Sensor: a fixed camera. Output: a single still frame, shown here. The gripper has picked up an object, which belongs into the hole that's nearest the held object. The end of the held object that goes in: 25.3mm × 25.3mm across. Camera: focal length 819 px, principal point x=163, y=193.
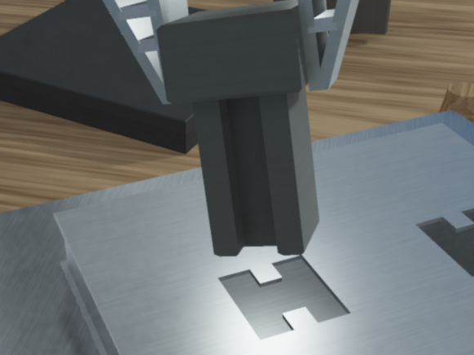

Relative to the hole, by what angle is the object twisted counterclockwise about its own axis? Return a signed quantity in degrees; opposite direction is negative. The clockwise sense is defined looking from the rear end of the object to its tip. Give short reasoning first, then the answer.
Across its tip, its midline runs from x=230, y=242 to x=308, y=240
Matched to the hole, that would run from x=232, y=250 to x=304, y=231
So it's rolled about 39° clockwise
Final answer: -39
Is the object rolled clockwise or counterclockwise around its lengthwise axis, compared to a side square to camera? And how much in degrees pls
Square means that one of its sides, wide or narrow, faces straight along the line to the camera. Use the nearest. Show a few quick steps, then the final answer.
Across its tip, its midline runs from x=230, y=242 to x=308, y=240
Square to the camera, that would run from x=228, y=245 to x=308, y=236
So it's rolled about 15° clockwise
Final answer: clockwise, 15 deg
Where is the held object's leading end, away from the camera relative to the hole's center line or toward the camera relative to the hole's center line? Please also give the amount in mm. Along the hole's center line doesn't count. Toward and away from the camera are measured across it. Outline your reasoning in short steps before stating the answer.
Tip at x=268, y=241, hole at x=282, y=294
Gap along the axis ≈ 16.8 mm
Pushed straight in, it lands at x=266, y=285
Its miss has a component of 7.6 px away from the camera
Scale that way ≈ 2.22 px/mm
Offset = 7.6 / 2.22 = 3.4 mm
Final answer: away, 3.4 mm
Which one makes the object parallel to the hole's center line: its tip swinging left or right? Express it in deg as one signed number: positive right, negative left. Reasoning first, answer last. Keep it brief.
Tip at x=268, y=241
50 mm back along its center line: x=247, y=67
If it were straight, that would be at x=277, y=83
The difference has a component of 33.2 px left
At about 3.85 px/mm, that's 33.2 / 3.85 = 8.6 mm
Its rear end leans asin(8.6 / 50) = 10° that way, so its tip points right
Final answer: -10
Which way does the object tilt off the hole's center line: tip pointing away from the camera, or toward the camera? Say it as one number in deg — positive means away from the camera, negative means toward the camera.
-17
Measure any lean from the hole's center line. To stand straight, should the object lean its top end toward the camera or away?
toward
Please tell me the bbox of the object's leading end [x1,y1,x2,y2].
[220, 226, 314, 256]
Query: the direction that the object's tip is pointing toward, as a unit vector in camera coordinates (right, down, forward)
[0.15, 0.95, 0.27]
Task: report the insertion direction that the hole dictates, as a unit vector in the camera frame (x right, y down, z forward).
[0.03, 0.83, 0.56]
